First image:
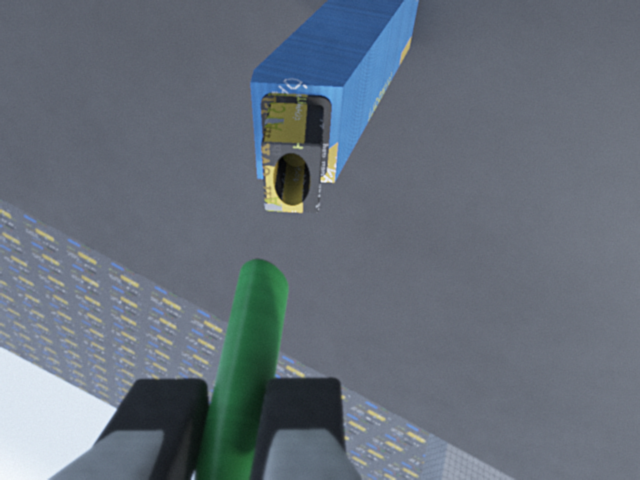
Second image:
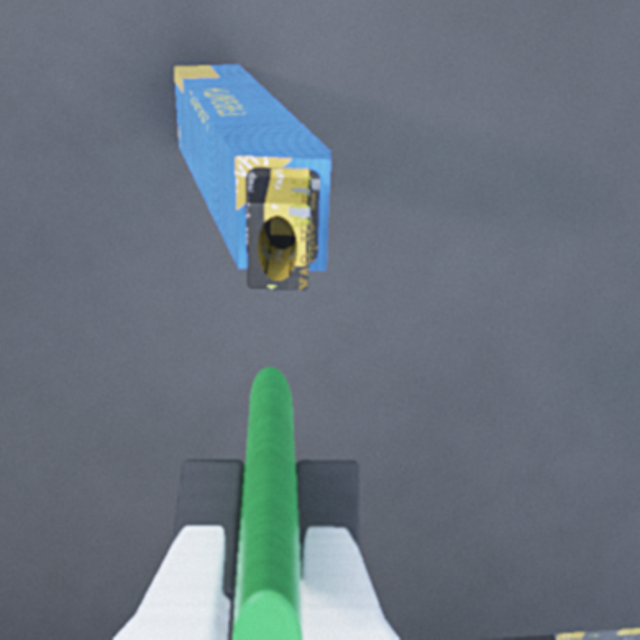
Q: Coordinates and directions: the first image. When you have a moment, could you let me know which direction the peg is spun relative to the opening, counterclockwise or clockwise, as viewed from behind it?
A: Counterclockwise
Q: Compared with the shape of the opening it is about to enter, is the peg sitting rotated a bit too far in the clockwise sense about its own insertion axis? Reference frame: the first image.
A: No
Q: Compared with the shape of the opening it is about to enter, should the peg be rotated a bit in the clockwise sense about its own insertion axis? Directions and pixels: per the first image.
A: Yes
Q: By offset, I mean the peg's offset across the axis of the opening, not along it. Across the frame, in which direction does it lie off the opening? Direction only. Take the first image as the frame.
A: left
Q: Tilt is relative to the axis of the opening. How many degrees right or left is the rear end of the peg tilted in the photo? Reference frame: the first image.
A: 3° left.
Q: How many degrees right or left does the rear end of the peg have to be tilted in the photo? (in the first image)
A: 3° right.
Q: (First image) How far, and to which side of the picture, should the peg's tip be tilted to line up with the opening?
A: 3° to the left
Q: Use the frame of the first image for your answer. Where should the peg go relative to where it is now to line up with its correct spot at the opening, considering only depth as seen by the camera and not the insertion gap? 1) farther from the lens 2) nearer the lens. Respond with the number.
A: 1
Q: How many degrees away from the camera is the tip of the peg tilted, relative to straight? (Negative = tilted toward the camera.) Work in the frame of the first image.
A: -11°
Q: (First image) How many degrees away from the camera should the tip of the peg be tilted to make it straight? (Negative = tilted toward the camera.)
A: 11°
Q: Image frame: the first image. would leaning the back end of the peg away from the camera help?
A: no
